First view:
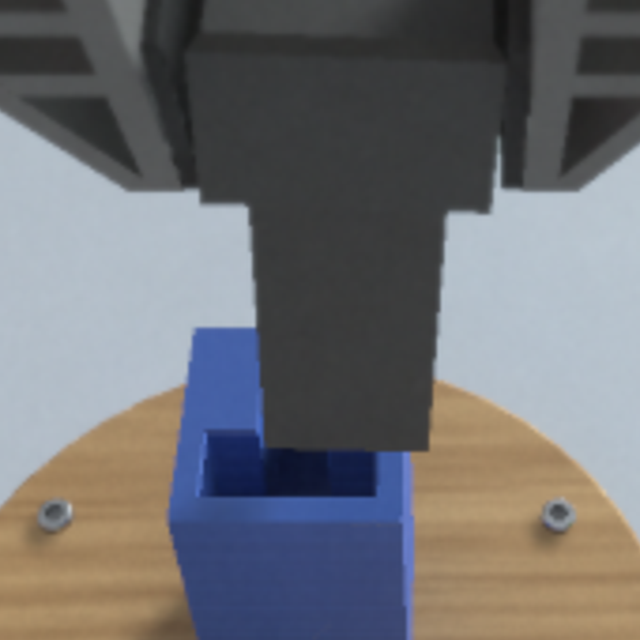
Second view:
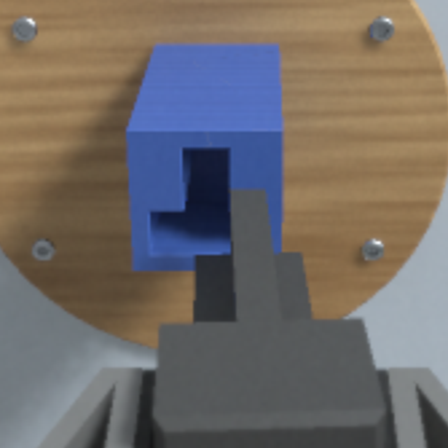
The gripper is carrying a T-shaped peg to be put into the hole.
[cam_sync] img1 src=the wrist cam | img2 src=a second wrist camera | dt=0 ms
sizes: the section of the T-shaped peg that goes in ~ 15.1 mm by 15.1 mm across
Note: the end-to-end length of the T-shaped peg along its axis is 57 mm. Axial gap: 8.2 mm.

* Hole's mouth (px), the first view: [292, 419]
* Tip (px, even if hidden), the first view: [350, 384]
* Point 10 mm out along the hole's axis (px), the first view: [285, 362]
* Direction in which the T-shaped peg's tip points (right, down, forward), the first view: [-0.05, 0.69, 0.73]
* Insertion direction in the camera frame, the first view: [0.00, 0.70, 0.71]
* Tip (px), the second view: [247, 235]
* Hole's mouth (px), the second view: [206, 202]
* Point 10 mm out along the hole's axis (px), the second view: [202, 232]
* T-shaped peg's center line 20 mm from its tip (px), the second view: [253, 308]
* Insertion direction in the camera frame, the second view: [0.00, -0.38, 0.93]
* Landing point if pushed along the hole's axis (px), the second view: [248, 211]
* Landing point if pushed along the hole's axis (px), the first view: [354, 430]

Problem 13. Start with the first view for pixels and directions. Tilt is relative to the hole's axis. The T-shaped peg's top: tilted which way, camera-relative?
Toward the camera.

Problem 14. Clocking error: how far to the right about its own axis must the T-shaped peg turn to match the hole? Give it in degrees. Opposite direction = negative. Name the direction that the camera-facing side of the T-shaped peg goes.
0

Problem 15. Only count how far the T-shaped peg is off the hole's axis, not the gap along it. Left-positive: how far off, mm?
-6 mm

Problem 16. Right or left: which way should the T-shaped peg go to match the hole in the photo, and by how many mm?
Left, 6 mm

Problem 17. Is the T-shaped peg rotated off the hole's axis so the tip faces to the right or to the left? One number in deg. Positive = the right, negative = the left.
-3

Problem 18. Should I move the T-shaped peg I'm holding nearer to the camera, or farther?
I should move it farther.

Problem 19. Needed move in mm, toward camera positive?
-2 mm
